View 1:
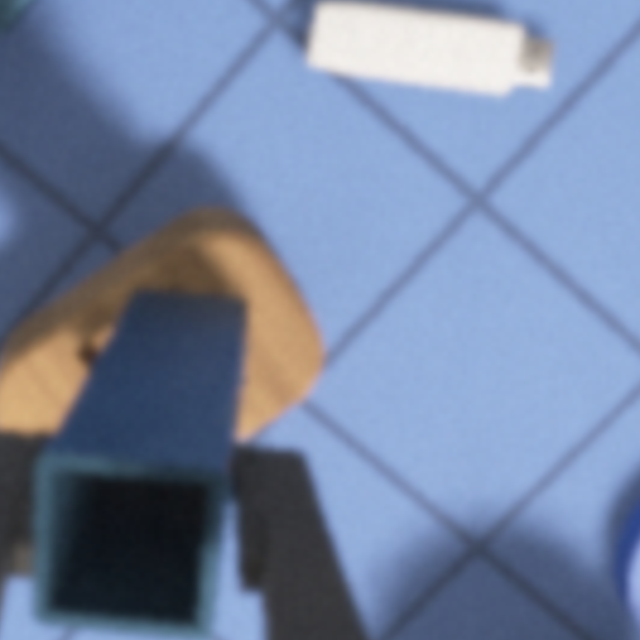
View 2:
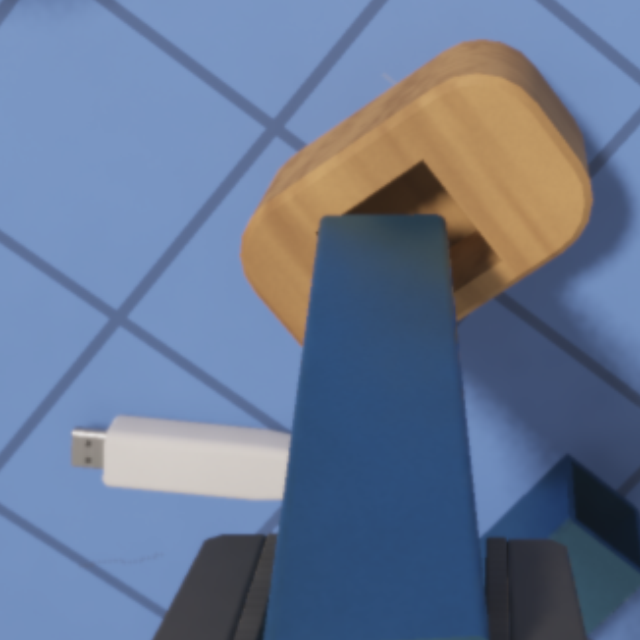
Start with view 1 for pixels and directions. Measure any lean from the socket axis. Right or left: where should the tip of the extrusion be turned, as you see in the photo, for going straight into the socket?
left
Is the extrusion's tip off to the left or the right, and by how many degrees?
The right, 6.1°
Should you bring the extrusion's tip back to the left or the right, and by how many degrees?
The left, 6.1°
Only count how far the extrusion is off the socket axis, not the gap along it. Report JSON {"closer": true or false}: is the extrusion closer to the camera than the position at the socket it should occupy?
{"closer": true}
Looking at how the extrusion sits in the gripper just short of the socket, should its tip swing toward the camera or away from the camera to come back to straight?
Its tip should swing 2.9° toward the camera.
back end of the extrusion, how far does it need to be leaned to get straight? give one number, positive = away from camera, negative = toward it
+2.9°
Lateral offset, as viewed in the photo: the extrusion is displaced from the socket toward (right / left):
Right
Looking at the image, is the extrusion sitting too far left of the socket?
No
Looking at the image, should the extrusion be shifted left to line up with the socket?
Yes
